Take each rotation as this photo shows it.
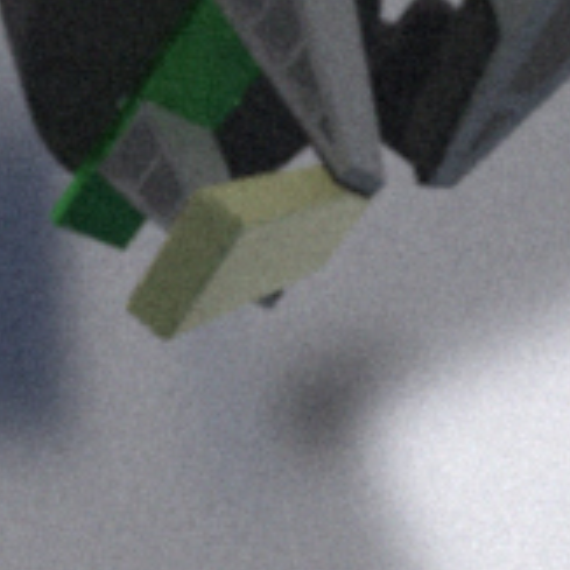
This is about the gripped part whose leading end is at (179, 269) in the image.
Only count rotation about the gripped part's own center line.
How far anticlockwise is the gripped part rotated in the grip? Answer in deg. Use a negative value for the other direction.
6
